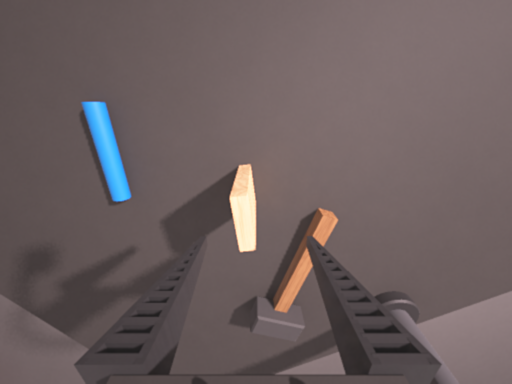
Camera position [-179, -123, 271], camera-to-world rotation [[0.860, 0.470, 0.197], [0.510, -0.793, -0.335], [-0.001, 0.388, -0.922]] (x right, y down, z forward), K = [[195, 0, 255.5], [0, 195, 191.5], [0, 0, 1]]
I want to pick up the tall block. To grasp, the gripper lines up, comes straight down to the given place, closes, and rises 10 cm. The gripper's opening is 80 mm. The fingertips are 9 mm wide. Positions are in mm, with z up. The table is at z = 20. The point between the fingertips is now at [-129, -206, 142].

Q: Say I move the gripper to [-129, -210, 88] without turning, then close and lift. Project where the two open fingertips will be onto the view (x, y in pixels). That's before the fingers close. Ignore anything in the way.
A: [216, 212] and [291, 212]

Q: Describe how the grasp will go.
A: It's held firmly, and lifts cleanly.

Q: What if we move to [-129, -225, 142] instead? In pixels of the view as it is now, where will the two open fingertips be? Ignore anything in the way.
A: [197, 257] and [292, 257]

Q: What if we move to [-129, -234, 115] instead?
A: [201, 243] and [282, 243]
